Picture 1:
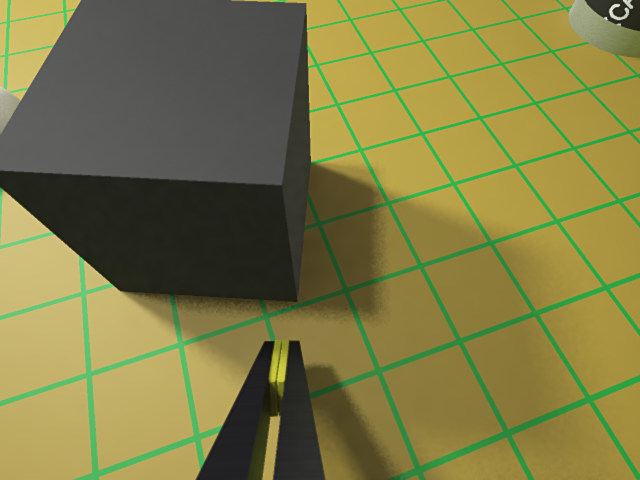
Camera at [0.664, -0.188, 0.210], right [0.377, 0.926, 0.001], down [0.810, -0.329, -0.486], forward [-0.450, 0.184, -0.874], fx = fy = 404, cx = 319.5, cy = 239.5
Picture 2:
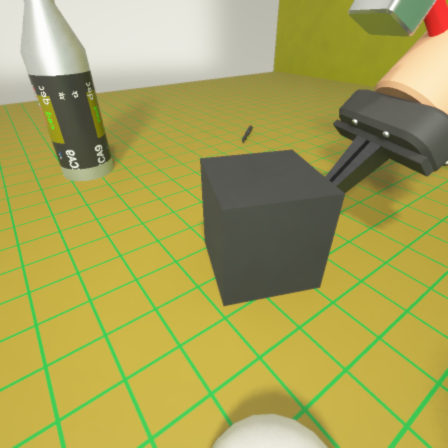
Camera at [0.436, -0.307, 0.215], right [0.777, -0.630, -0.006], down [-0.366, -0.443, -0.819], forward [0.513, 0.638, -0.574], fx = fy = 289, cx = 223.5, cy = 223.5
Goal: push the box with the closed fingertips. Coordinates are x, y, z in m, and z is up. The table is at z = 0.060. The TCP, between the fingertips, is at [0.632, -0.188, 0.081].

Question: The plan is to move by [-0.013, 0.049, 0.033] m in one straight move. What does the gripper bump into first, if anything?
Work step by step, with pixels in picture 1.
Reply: Path of the gripper's tip: [283, 355] to [421, 219]
Height above the table: 0.021 m to 0.054 m
Nothing is in the way.
Answer: Nothing

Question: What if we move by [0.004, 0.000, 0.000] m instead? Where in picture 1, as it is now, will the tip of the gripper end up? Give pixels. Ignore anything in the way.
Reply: [287, 367]

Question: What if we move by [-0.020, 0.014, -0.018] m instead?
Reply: [302, 304]

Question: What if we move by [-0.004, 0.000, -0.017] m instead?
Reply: [282, 355]
